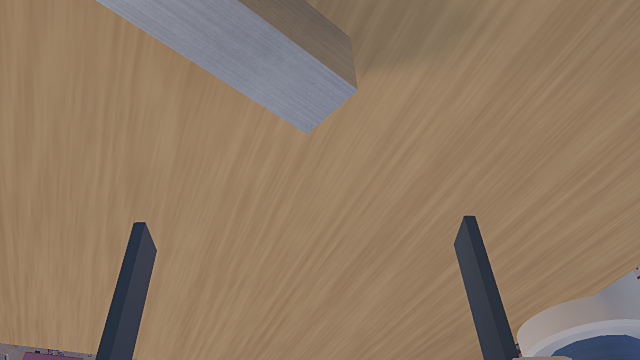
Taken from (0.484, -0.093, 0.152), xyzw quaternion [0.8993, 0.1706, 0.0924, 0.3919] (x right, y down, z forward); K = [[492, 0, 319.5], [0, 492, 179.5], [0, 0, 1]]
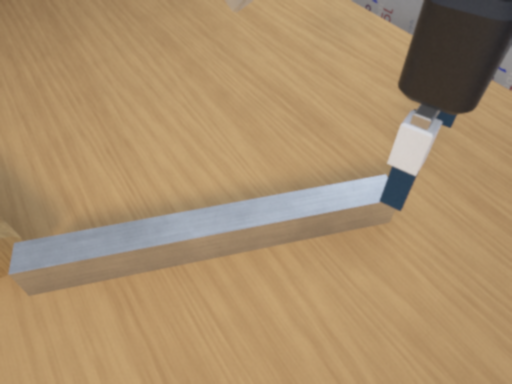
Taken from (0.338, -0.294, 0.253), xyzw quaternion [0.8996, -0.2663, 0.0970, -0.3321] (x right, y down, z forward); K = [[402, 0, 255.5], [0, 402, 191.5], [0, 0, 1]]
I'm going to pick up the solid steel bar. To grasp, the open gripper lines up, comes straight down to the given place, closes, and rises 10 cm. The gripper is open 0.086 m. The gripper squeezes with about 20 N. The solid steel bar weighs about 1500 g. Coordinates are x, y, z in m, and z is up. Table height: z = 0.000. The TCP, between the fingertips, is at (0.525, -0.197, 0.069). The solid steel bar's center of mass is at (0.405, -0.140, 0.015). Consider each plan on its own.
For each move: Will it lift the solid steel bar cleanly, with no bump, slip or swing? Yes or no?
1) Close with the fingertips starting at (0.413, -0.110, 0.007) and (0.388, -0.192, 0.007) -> Yes
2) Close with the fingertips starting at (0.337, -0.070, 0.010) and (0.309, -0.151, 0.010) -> No
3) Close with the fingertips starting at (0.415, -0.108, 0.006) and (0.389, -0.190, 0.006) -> Yes
